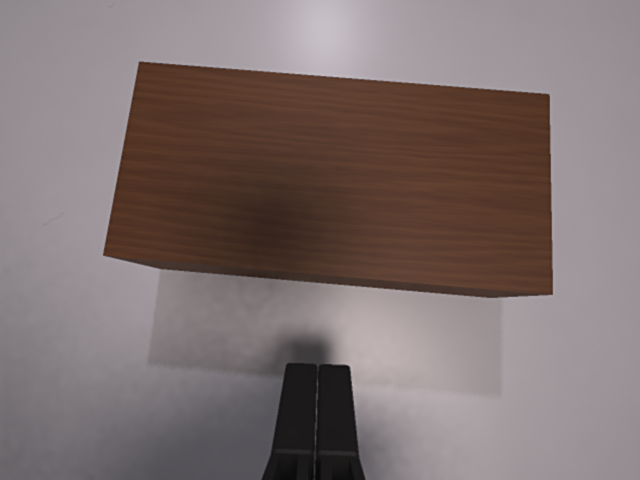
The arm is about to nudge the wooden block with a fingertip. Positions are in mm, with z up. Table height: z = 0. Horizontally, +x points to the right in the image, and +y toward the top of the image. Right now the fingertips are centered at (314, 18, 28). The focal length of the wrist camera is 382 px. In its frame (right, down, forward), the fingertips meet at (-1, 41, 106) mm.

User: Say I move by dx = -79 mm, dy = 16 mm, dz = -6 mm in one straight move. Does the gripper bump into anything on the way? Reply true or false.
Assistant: false

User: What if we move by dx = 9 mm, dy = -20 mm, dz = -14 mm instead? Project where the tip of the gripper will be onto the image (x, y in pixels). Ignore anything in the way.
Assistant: (346, 446)

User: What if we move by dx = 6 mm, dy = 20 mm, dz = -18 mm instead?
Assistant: (336, 314)
